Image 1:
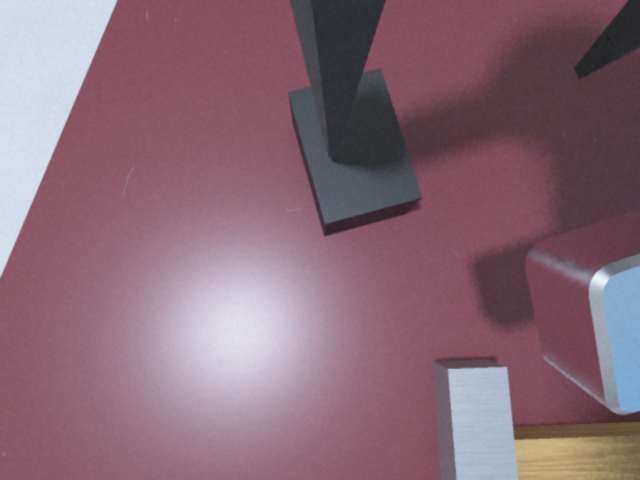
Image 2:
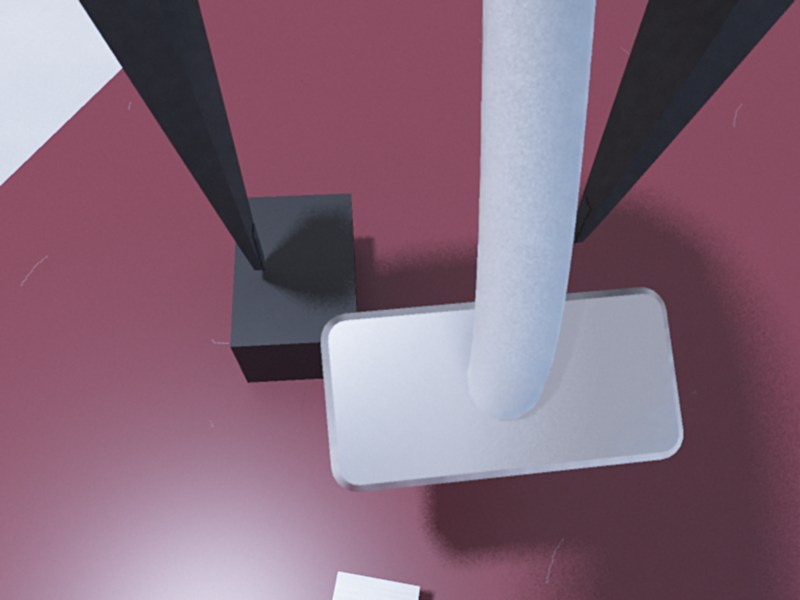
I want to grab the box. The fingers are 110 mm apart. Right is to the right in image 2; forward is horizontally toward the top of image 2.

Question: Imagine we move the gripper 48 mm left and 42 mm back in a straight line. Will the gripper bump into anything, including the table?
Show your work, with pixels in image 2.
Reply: Path of the gripper's tip: [420, 250] to [275, 360]
Height above the table: 40 mm to 40 mm
Nothing is in the way.
Answer: No
